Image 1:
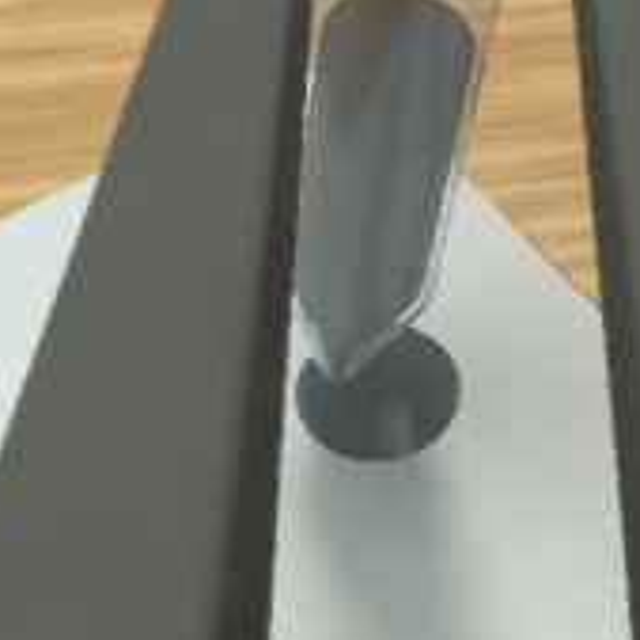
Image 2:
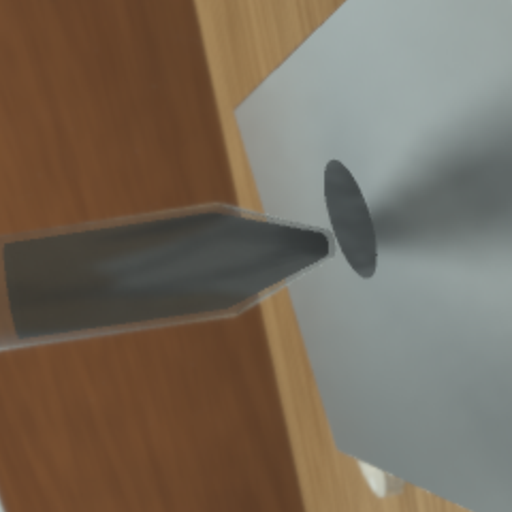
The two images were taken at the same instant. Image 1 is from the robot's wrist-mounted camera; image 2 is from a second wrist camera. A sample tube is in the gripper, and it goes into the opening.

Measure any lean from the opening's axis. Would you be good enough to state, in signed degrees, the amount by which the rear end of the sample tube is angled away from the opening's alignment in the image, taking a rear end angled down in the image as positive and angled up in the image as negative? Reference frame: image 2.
-7°
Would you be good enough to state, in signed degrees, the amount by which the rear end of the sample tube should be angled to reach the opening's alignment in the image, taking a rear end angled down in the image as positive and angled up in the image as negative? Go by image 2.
+7°
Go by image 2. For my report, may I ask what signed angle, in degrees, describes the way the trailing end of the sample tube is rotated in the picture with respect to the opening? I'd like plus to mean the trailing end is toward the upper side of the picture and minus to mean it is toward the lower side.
+7°
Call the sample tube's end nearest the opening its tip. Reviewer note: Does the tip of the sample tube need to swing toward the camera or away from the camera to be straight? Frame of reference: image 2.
The tip needs to swing 7° toward the camera.
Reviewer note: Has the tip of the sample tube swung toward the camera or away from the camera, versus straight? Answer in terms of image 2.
The tip has swung 7° away from the camera.
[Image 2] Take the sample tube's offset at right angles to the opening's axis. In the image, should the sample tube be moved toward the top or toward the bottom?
Top
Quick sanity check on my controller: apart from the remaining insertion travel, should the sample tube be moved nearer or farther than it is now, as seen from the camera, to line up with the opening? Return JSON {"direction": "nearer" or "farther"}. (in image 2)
{"direction": "nearer"}
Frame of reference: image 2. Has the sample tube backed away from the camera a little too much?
Yes
